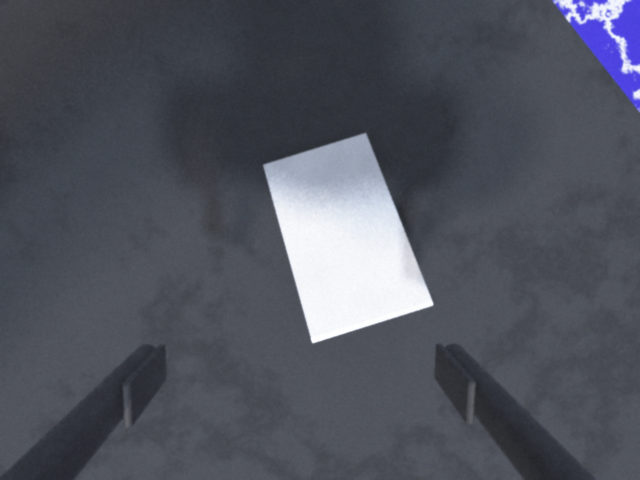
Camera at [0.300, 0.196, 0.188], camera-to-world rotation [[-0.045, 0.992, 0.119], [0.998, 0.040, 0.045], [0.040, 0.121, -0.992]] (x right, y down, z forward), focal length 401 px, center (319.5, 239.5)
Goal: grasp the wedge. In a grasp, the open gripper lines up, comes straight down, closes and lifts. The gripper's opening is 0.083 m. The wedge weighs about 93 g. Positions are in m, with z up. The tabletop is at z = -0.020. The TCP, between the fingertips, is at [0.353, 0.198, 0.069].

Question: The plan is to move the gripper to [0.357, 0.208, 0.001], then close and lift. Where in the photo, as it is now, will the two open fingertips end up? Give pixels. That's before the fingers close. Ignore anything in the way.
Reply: [237, 310] and [409, 311]

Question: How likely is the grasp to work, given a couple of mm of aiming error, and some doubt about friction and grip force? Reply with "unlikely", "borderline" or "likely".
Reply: unlikely

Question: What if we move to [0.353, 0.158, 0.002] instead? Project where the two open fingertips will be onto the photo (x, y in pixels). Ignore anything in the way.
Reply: [128, 298] and [305, 299]

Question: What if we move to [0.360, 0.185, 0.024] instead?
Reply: [173, 331] and [370, 331]

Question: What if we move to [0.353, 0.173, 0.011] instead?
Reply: [155, 305] and [340, 305]
